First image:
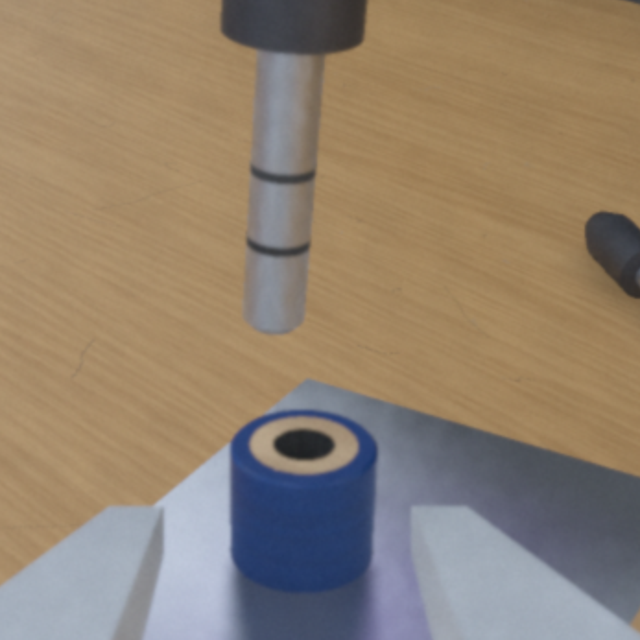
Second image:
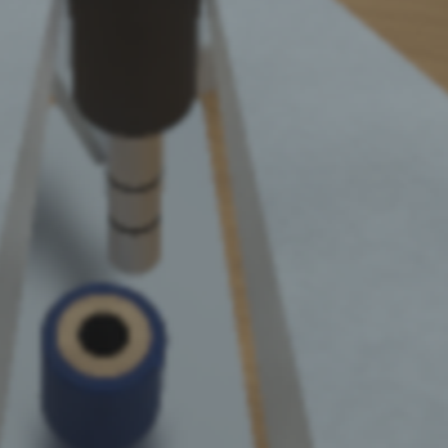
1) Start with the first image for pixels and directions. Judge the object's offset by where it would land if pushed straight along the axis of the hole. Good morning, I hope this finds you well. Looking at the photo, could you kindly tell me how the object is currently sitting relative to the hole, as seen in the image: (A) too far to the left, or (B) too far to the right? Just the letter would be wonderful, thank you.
A
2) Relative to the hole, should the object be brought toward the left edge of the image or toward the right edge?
It should be brought toward the right edge.
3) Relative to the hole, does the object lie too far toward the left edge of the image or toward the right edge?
It lies too far toward the left edge.
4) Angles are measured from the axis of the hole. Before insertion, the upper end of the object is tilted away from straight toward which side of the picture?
Right
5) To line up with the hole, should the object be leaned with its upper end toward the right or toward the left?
Its upper end should be leaned toward the left.
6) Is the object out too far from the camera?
Yes
